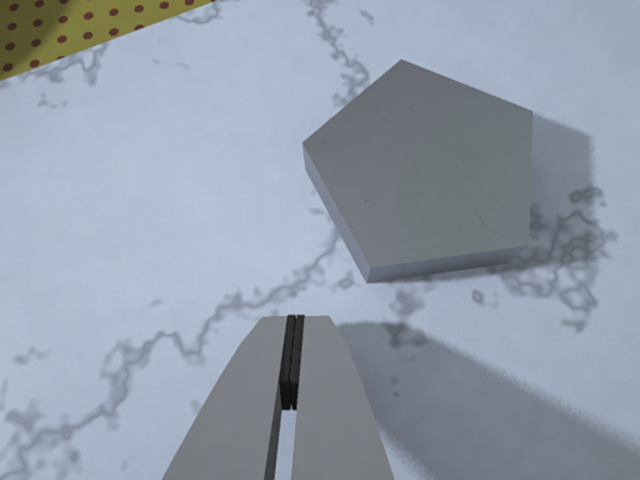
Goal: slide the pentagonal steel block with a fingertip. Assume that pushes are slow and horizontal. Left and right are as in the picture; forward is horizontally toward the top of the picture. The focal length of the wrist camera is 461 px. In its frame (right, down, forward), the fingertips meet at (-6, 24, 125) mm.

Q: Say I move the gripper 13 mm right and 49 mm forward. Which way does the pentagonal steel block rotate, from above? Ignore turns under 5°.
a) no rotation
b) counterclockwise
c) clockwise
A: c

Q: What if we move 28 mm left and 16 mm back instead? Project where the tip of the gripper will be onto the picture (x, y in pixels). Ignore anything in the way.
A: (190, 390)

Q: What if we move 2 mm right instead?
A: (303, 327)
